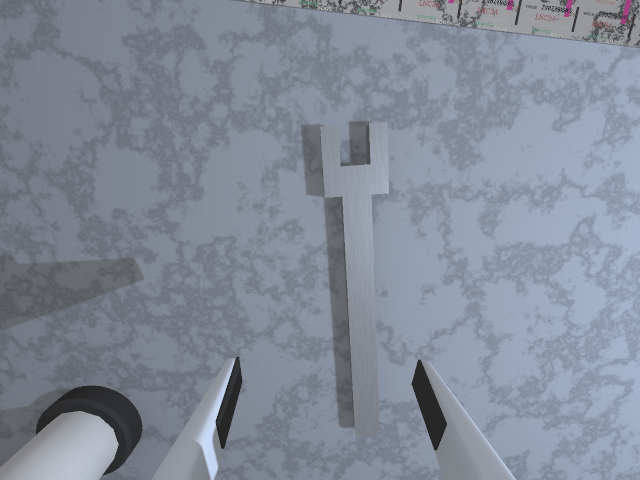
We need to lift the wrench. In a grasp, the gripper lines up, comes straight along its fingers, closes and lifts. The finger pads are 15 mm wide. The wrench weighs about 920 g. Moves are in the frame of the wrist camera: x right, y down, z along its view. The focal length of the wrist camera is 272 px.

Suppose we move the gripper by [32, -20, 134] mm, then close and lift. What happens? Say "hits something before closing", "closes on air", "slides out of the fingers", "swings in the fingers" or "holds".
holds

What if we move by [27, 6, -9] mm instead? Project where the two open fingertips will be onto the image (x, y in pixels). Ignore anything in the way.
[307, 395] and [494, 398]

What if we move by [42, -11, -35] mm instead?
[356, 389] and [604, 392]

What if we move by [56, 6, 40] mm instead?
[363, 345] and [489, 347]

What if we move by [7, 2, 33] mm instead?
[271, 343] and [405, 345]
